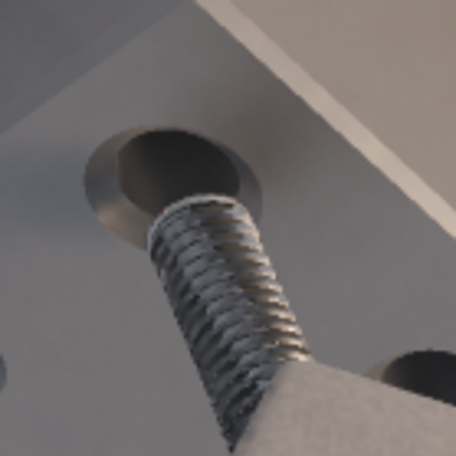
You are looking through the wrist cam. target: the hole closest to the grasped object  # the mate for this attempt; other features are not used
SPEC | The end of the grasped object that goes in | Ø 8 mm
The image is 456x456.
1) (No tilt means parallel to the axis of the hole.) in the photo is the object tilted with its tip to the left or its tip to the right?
left

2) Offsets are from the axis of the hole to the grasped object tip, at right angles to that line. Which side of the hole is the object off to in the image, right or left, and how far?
Right, 2.0 mm

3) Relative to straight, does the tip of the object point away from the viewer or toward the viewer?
toward
